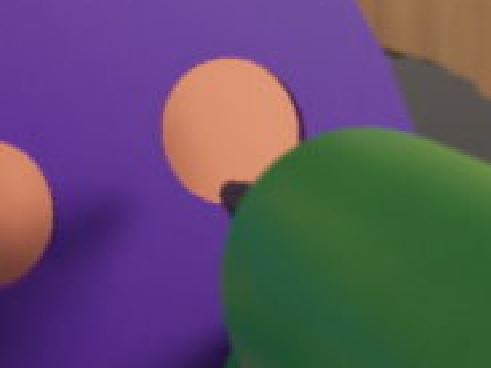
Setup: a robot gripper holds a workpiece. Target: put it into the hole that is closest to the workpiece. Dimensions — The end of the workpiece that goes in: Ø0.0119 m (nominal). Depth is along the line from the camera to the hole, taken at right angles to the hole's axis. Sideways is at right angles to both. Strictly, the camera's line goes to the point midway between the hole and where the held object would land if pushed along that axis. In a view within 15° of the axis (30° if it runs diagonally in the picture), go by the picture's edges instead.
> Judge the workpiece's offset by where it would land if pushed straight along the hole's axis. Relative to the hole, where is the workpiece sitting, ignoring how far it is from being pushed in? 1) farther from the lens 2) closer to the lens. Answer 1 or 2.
2

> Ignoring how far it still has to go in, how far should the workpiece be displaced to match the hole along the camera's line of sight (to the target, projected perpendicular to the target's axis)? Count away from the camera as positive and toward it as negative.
+2 mm

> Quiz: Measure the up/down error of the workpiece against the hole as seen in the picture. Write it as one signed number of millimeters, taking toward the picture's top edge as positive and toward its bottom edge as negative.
-5 mm

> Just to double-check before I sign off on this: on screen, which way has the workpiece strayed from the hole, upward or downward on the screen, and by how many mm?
Downward, 5 mm

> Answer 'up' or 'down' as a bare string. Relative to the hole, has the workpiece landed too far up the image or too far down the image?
down
